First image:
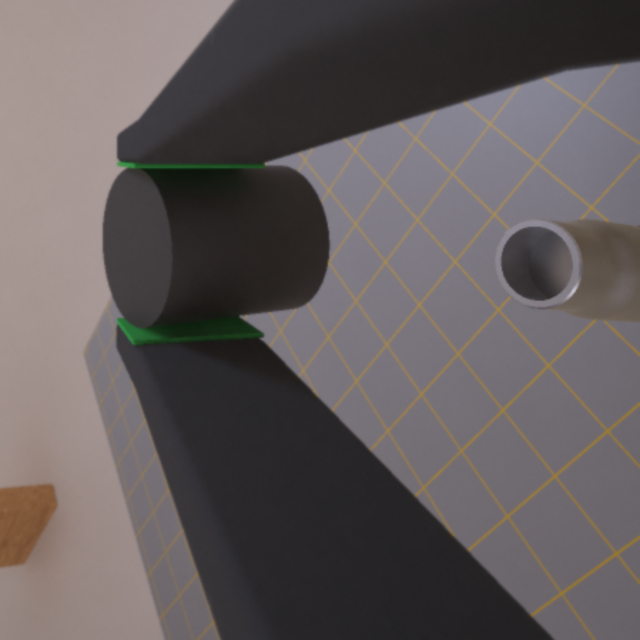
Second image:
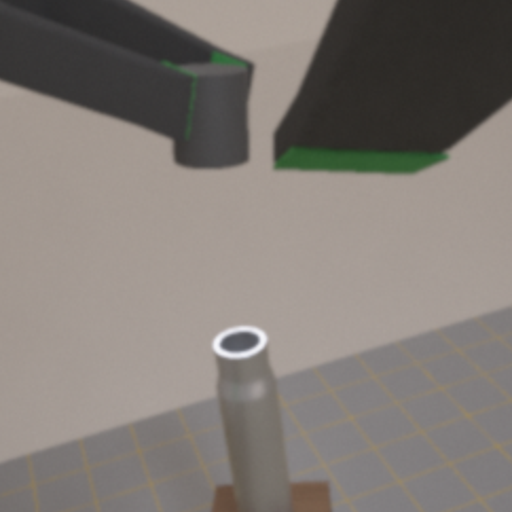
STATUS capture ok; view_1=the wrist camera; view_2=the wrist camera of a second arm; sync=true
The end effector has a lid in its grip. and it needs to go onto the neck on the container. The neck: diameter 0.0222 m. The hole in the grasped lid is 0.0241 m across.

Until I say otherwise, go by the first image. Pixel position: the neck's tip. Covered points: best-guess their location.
(535, 263)
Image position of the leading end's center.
(281, 236)
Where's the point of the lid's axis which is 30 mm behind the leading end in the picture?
(143, 245)
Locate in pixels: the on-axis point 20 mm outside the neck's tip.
(481, 257)
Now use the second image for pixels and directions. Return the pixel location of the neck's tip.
(239, 341)
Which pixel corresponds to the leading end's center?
(211, 159)
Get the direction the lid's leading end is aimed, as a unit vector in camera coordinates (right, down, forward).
[0.01, 0.91, 0.41]
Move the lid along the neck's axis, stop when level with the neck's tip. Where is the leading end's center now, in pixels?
(239, 341)
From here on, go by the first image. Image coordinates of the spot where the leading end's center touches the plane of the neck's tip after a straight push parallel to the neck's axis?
(535, 263)
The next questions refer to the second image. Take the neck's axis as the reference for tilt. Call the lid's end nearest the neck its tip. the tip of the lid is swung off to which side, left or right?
left
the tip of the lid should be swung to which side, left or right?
right
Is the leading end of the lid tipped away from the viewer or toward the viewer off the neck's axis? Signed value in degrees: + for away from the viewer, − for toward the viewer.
-5.6
